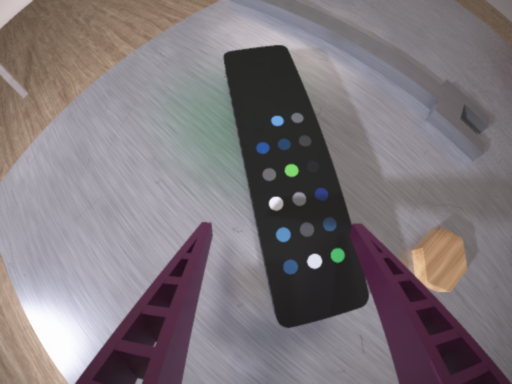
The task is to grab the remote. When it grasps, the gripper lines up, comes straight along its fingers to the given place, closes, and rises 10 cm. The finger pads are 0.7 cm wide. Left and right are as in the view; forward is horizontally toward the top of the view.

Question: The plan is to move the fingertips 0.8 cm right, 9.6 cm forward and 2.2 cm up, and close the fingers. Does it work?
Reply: No.

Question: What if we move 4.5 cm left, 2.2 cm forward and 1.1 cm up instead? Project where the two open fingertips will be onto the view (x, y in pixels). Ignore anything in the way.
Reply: [116, 172] and [247, 171]
